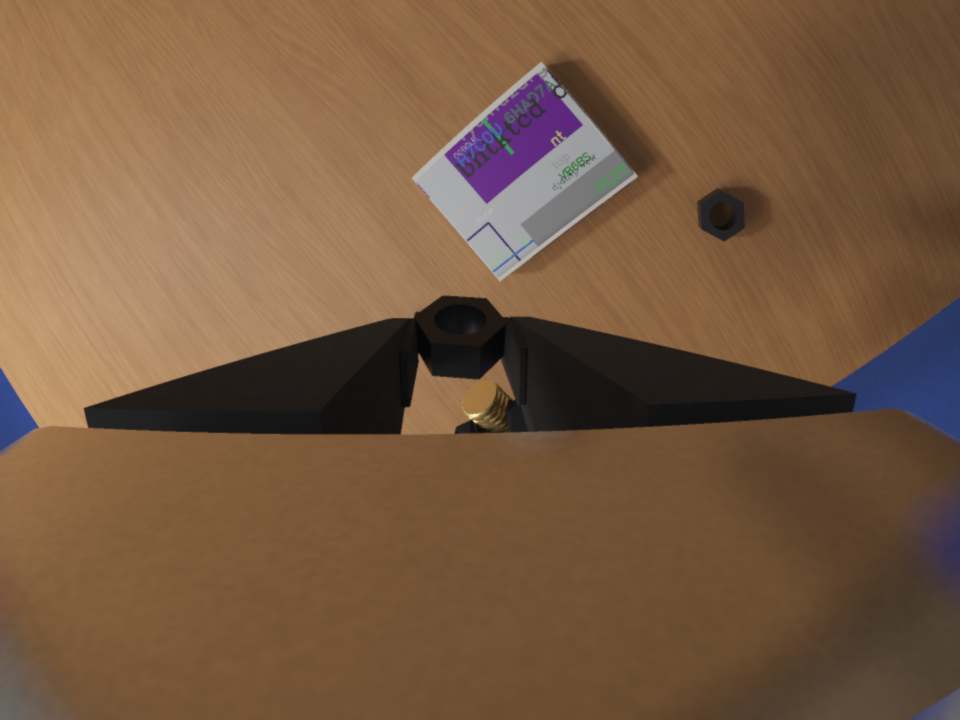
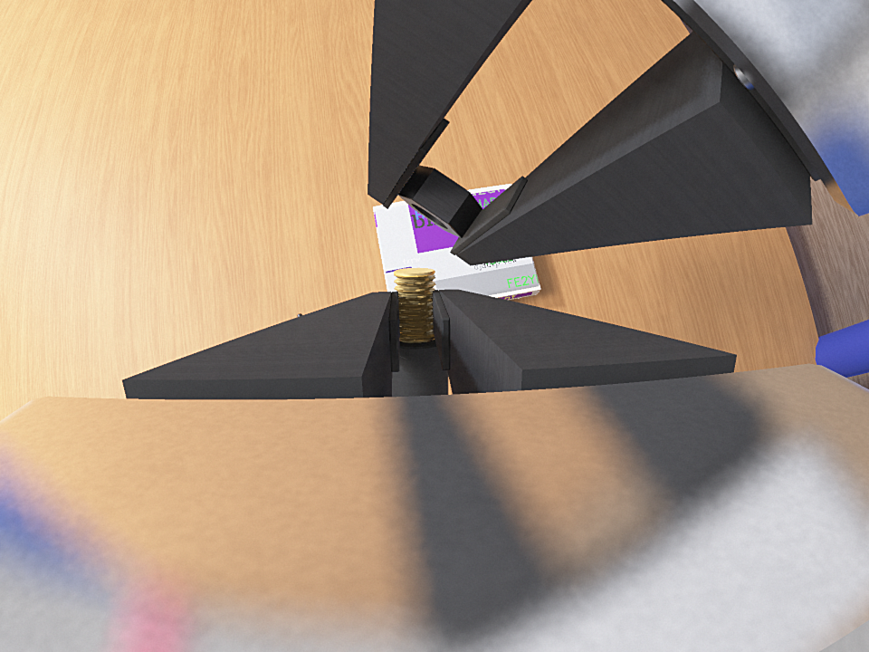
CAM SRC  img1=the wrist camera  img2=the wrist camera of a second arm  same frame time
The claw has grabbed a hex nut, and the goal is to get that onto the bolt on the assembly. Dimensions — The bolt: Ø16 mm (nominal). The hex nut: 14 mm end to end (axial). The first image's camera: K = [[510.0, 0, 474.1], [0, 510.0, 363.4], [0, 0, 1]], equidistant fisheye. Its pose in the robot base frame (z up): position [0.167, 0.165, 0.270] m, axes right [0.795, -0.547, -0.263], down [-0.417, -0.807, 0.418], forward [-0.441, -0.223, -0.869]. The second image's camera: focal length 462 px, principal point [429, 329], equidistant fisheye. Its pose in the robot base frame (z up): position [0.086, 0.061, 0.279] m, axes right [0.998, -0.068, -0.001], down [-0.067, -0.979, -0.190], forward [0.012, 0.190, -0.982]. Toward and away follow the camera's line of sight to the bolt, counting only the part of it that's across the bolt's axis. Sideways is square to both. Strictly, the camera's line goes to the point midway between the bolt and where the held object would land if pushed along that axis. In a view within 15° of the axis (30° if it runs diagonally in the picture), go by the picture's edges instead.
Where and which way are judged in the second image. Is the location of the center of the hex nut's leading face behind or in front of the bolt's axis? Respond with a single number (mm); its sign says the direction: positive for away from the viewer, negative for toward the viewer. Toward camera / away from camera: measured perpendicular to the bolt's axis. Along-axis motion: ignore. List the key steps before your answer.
The second image: leading end at [429, 216], bolt at [414, 270]
The first image: leading end at [460, 352], bolt at [479, 397]
Let g be the gap along the axis, d the offset away from the second image's camera, and s the offset to the right in the second image
s ≈ 6.0 mm
In the second image it looks 19.9 mm out along the axis: 0.99 g + 0.14 d = 19.9
In the first image it looks -6.7 mm across the axis (down is positive): -0.58 d - 0.82 s = -6.7
Solving: g = 19.7 mm, d = 3.1 mm
=> 3.1
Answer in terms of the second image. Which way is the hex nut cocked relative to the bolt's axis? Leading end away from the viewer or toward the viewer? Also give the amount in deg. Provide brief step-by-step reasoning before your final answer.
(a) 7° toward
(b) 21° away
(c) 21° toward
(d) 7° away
If it were straight, the hex nut would be seen about 89° from end-on
It's seen about 96° from end-on
Its tail end leans 96 - 89 = 7° away from the viewer, so its leading end points toward the viewer
=> a
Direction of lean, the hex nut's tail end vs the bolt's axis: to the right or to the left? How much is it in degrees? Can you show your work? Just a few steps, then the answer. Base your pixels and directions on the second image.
Leading end at [429, 216]
10 mm back along its center line: [445, 194]
If it were straight, that would be at [429, 189]
The difference has a component of 16.0 px to the right
At about 2.72 px/mm, that's 16.0 / 2.72 = 5.9 mm
Its tail end leans asin(5.9 / 10) = 36° that way, so its leading end points to the left
=> right, 36°
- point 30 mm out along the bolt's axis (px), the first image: [425, 348]
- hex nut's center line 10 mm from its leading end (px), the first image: [460, 328]
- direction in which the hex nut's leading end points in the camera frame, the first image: [-0.02, 0.75, 0.66]
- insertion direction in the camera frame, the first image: [0.57, 0.55, 0.60]
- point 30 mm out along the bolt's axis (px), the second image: [412, 188]
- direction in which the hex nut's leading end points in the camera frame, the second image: [-0.57, 0.82, 0.10]
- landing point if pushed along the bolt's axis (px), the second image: [430, 268]
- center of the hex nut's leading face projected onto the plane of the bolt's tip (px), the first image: [493, 383]
